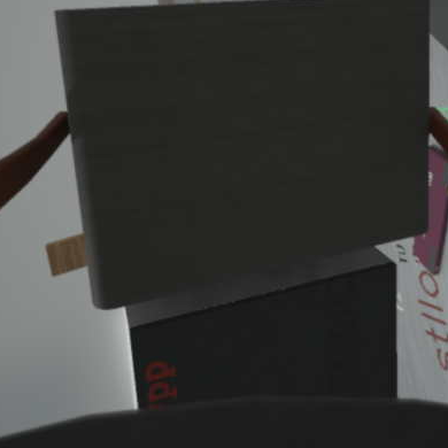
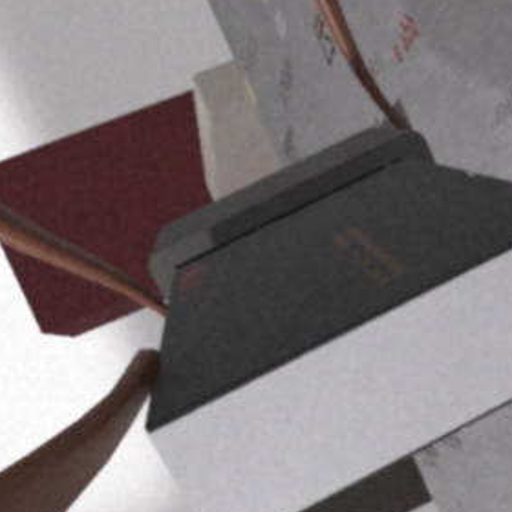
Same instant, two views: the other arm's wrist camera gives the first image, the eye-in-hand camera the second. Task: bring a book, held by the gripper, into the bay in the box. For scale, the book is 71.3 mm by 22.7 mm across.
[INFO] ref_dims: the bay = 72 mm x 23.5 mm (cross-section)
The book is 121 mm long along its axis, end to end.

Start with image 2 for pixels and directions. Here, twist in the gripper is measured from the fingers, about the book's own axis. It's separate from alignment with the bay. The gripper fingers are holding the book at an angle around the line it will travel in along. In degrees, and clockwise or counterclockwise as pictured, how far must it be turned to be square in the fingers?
21.8 degrees, clockwise
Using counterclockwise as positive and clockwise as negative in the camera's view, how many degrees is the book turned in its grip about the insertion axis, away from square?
+21.8°
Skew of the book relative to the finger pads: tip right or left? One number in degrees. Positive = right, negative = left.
-10.2
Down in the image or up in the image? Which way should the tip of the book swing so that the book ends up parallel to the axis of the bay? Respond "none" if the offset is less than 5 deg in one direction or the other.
none
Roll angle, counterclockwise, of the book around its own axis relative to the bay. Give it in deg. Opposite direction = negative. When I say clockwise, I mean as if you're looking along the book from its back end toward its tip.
0.0
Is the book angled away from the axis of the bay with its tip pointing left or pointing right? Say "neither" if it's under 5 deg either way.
neither
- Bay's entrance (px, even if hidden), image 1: (258, 239)
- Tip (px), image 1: (260, 272)
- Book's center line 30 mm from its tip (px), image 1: (266, 370)
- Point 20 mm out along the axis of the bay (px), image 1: (262, 307)
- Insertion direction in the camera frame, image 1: [-0.05, -0.98, -0.20]
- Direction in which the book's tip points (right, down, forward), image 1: [-0.04, -0.98, -0.20]
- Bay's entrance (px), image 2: (308, 246)
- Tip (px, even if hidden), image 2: (311, 249)
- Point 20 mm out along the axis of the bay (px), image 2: (317, 257)
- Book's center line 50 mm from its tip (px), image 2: (337, 284)
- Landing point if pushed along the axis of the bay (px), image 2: (308, 244)
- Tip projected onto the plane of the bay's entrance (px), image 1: (258, 240)
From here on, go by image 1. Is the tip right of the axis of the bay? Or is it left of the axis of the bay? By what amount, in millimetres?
Right, 0.1 mm
